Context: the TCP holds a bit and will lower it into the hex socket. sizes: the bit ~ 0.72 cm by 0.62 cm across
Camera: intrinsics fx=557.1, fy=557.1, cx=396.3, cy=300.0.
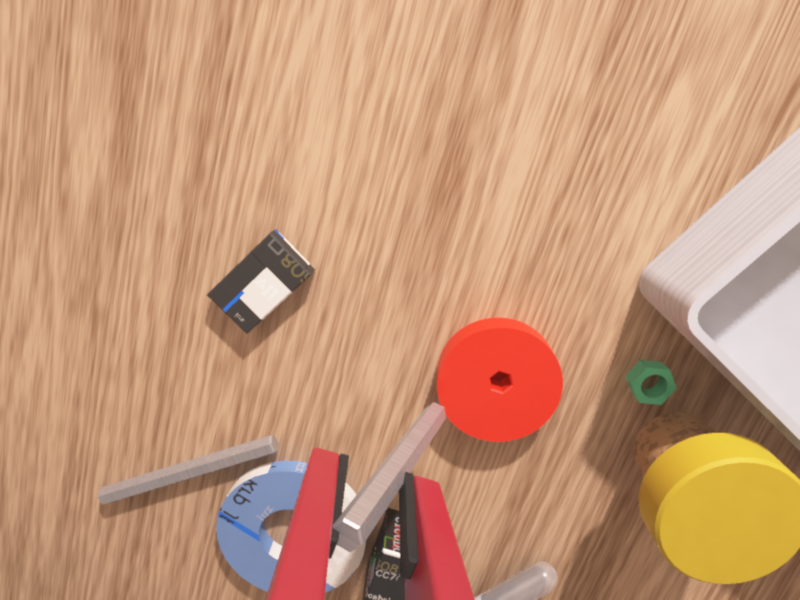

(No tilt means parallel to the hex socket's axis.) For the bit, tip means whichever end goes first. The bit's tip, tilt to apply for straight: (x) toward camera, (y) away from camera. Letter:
x

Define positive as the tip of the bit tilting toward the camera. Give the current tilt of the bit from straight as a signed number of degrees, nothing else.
-11

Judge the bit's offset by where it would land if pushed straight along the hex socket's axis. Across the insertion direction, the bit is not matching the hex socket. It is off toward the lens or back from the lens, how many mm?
Back from the lens, 2.6 mm.

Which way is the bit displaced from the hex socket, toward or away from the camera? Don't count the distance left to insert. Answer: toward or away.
away

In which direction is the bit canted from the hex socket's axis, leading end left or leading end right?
right

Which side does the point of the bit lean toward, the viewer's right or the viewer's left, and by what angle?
The viewer's right, 13°

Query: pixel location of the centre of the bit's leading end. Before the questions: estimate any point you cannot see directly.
[435, 412]

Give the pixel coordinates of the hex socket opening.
[500, 382]

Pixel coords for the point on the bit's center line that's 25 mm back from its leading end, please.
[413, 443]

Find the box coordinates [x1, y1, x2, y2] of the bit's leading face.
[427, 403, 444, 421]

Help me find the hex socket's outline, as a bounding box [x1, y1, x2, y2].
[490, 372, 511, 392]

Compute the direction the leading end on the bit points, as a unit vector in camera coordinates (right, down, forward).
[0.31, -0.15, 0.94]

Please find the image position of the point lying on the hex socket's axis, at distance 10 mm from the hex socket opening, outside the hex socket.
[505, 396]

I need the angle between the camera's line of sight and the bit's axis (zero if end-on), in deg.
24

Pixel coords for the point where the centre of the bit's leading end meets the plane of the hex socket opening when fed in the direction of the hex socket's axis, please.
[435, 398]

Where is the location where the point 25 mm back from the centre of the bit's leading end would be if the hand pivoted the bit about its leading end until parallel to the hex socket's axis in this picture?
[437, 456]
